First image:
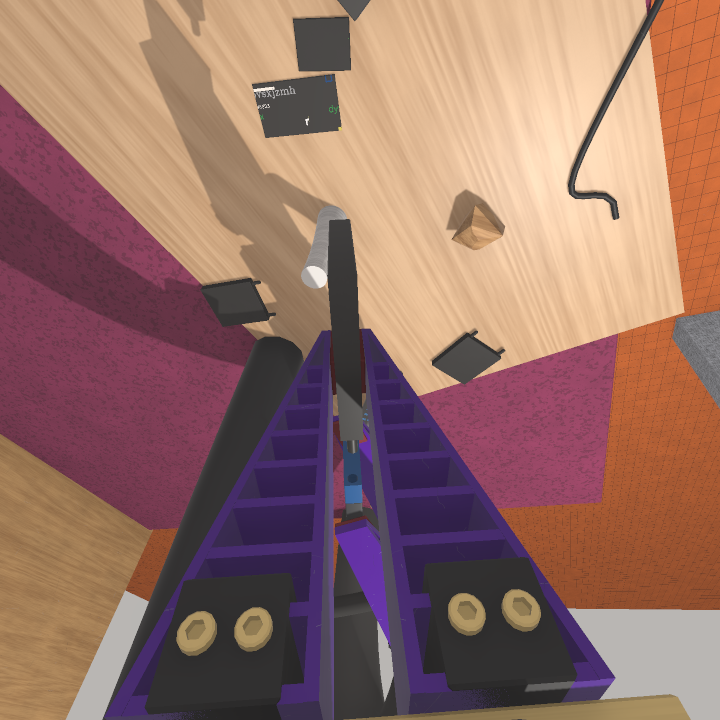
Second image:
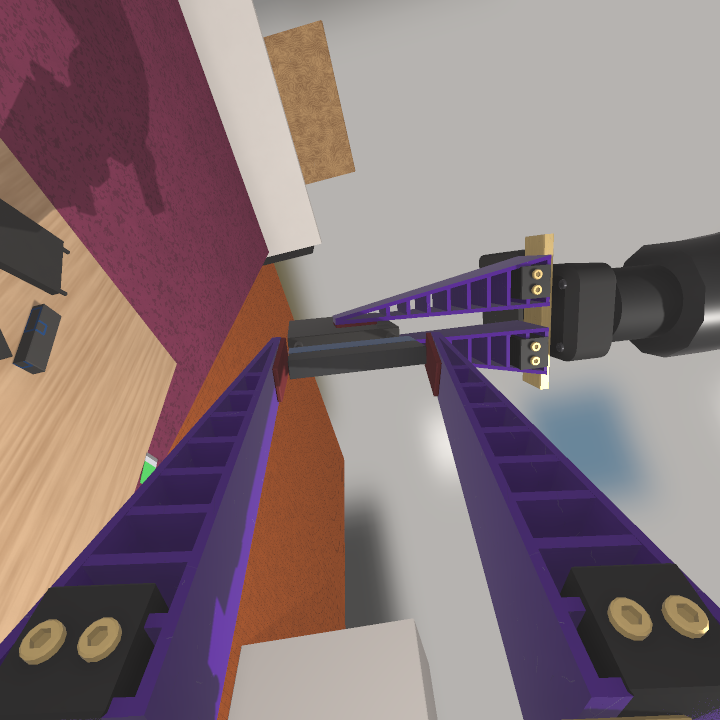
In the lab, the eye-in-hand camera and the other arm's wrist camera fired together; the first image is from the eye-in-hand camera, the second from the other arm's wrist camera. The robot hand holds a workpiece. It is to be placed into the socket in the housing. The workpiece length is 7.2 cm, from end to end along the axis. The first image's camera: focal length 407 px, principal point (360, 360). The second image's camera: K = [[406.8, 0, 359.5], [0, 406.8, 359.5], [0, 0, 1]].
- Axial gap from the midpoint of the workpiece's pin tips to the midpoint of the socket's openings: 15.9 mm
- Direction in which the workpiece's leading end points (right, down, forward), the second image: [0.15, 0.23, -0.96]
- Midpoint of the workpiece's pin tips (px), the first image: (350, 411)
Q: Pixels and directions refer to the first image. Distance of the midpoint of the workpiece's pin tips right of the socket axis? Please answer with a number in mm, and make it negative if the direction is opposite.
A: 0.6
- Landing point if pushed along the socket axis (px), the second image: (351, 351)
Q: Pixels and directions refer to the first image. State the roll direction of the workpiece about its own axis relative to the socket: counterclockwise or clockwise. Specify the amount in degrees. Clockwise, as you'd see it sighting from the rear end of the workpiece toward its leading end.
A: 0°
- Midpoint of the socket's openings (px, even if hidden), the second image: (351, 349)
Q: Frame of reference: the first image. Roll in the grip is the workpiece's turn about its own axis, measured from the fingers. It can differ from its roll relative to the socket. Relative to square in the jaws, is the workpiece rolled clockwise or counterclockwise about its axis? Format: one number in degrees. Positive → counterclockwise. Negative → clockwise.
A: 0
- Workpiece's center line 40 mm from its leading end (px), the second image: (338, 330)
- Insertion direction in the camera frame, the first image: [0.03, 0.83, 0.56]
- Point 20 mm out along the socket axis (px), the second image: (345, 341)
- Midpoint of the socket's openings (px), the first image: (350, 438)
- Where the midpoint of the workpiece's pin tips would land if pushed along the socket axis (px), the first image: (352, 438)
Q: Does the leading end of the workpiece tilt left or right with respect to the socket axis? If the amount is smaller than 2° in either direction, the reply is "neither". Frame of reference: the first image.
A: neither
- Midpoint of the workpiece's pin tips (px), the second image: (347, 344)
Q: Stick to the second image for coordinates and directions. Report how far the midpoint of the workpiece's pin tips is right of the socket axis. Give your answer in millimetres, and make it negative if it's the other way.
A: 0.3
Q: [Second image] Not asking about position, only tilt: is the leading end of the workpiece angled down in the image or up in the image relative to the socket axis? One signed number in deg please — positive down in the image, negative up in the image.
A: 0
